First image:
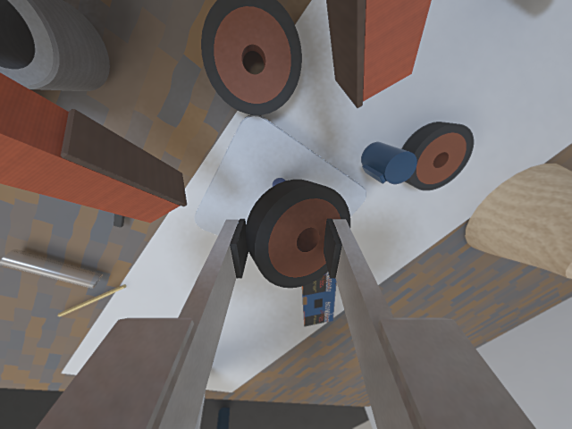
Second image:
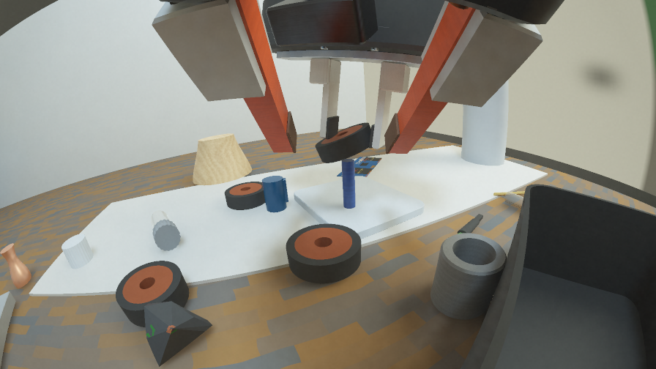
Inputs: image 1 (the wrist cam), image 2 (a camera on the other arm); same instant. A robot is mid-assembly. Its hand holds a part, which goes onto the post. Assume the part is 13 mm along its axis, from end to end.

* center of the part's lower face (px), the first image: (292, 227)
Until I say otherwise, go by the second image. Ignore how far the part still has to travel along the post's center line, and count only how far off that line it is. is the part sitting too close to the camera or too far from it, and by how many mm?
too far from the camera, 1.8 mm
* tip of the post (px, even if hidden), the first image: (289, 215)
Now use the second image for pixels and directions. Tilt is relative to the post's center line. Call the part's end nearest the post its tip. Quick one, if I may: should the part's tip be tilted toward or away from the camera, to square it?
Toward
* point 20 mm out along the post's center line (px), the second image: (346, 134)
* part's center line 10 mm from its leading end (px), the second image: (343, 138)
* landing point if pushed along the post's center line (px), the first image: (289, 218)
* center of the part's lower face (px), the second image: (348, 150)
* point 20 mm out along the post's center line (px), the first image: (298, 241)
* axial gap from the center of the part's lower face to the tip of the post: 0.0075 m
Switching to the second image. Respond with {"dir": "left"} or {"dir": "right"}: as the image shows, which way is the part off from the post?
{"dir": "right"}
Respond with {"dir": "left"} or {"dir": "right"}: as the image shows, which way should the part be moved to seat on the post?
{"dir": "left"}
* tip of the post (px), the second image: (347, 160)
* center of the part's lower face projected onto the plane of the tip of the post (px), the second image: (349, 159)
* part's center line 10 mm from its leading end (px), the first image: (303, 236)
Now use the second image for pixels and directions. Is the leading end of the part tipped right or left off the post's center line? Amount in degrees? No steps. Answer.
20° right
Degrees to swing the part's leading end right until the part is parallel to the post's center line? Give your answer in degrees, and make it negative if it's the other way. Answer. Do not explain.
-20
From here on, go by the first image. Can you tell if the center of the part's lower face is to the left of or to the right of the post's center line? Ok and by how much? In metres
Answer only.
0.0007 m left
